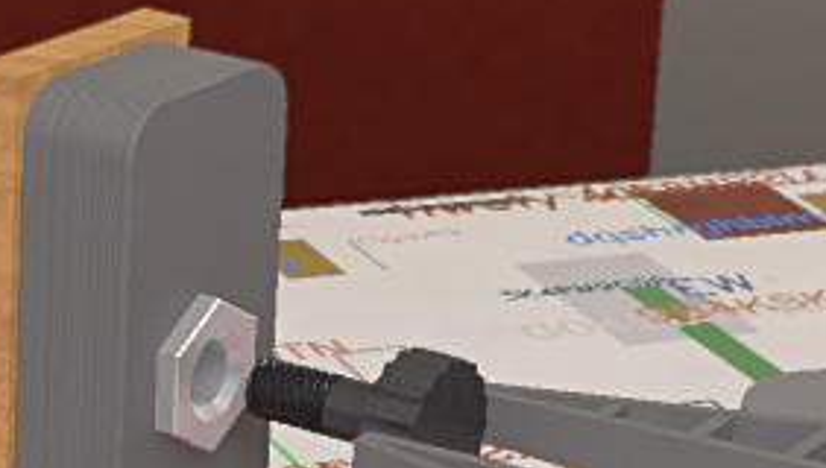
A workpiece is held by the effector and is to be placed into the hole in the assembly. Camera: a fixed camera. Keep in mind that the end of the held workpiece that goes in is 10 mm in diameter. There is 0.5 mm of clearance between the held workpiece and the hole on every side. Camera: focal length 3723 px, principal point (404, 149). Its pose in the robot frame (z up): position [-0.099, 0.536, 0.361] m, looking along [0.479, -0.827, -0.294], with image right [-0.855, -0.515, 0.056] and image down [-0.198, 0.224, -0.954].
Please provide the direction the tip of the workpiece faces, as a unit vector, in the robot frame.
[1.00, 0.00, 0.00]
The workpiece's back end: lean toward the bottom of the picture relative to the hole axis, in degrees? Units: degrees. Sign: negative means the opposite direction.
0
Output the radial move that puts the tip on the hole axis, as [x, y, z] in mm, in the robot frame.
[0.0, 1.0, 0.1]
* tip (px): (260, 385)
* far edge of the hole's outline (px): (233, 380)
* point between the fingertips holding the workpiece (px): (407, 430)
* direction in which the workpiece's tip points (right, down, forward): [-0.85, -0.20, 0.48]
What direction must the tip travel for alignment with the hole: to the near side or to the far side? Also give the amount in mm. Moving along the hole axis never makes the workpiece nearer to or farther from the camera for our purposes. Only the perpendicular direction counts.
near side, 1 mm
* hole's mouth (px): (216, 376)
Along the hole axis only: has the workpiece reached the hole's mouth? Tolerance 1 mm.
no
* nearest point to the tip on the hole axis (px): (257, 387)
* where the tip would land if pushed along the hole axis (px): (220, 374)
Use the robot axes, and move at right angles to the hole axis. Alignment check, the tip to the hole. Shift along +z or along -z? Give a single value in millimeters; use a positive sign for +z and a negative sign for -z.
0
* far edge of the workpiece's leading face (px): (275, 390)
